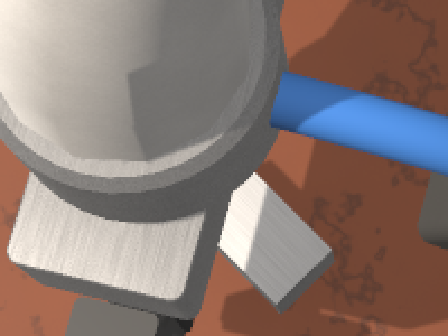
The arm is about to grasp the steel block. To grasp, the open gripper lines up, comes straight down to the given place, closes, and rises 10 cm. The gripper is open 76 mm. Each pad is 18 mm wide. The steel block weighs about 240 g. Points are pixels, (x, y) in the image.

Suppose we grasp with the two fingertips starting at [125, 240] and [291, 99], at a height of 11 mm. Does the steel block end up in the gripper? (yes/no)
yes
